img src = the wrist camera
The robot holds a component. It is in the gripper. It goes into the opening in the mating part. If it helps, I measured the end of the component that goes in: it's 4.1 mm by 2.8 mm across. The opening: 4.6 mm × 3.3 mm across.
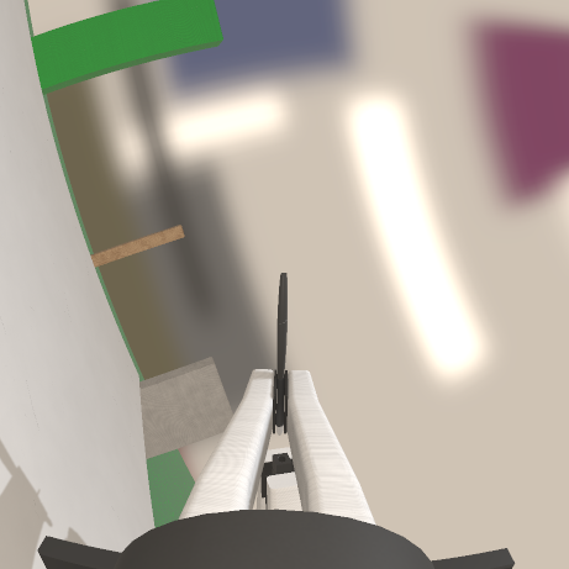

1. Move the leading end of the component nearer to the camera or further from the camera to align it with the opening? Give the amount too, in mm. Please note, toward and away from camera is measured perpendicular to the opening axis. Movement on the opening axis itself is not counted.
0.3 mm further

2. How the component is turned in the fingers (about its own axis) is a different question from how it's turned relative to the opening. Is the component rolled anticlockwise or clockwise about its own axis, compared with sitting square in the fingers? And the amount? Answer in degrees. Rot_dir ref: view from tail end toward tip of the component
Can't tell exactly from this view: probably between 43 degrees clockwise and 12 degrees anticlockwise. A closer look or another angle would help.

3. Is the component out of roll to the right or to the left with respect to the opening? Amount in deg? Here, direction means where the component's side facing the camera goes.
Hard to tell from this view: somewhere between 38 degrees left and 17 degrees right. A closer look or another angle would help.

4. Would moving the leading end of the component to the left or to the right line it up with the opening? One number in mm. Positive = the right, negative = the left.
1.0

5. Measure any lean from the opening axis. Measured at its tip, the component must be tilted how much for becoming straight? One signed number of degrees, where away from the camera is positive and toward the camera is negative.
-2°

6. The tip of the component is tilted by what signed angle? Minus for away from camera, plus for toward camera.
-2°
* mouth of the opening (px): (281, 458)
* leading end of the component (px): (279, 433)
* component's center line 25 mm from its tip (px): (280, 384)
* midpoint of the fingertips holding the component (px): (280, 388)
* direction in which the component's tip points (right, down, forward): [-0.02, 0.97, 0.25]

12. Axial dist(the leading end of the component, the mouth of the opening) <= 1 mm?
no
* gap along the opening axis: 14.0 mm
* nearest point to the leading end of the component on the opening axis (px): (281, 433)
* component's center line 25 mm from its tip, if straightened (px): (279, 383)
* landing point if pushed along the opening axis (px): (279, 459)
